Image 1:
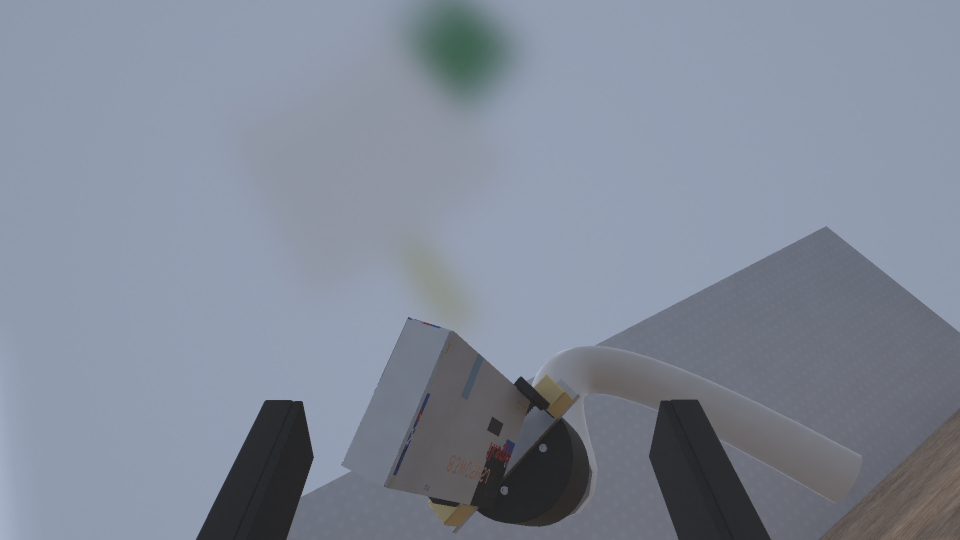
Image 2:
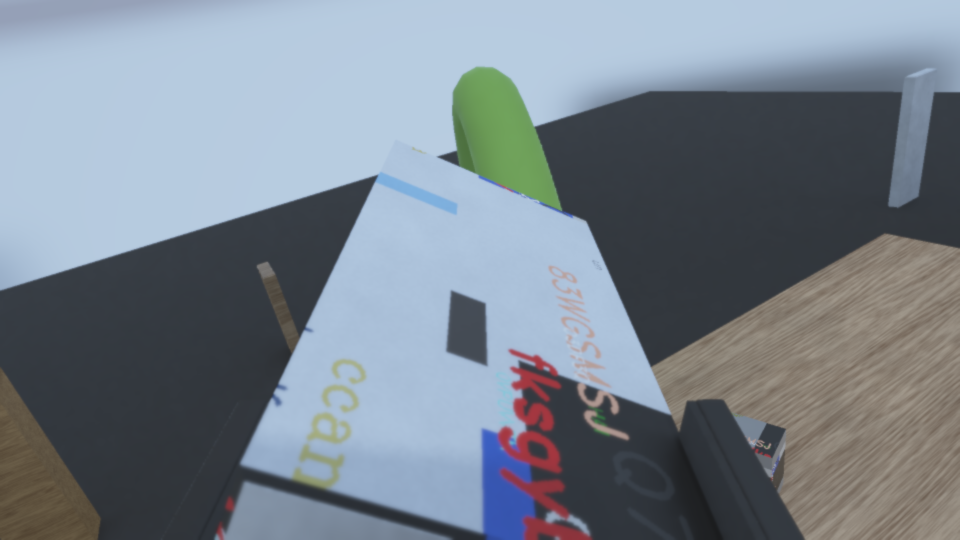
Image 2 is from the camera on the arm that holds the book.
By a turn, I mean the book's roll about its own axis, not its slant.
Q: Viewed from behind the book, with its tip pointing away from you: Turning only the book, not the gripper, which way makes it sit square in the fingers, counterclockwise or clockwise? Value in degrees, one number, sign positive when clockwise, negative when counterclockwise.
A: -24

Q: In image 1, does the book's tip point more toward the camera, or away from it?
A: toward
